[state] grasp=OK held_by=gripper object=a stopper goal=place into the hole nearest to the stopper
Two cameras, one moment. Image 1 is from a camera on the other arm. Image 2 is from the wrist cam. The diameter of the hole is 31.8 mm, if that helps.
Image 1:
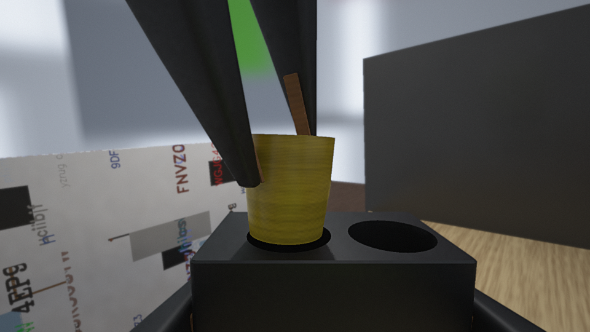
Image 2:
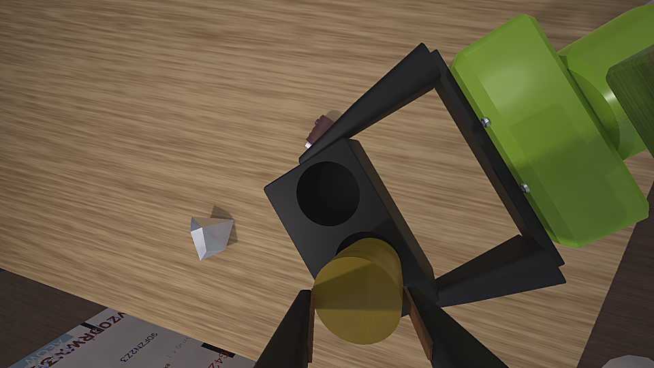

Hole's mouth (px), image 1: (289, 234)
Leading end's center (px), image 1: (286, 231)
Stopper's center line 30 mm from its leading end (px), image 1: (288, 150)
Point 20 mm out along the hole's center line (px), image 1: (288, 182)
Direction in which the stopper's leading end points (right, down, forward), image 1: [-0.04, 1.00, 0.08]
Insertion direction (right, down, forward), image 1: [0.00, 0.99, 0.13]
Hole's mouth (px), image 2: (367, 263)
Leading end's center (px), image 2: (372, 265)
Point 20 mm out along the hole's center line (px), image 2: (360, 282)
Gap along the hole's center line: 1.9 mm
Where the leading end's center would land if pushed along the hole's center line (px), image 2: (372, 263)
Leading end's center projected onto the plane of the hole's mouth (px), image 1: (286, 236)
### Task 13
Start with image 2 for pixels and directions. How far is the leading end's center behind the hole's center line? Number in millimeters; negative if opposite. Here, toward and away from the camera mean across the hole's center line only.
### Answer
-1.0
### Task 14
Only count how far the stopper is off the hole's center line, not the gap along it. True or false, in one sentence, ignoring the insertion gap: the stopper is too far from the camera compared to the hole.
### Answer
False, it is not too far from the camera.
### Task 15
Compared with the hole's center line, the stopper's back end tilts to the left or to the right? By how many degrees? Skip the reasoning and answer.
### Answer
Left, 4°
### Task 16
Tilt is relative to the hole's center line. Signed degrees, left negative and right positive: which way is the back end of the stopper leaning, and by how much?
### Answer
-4°
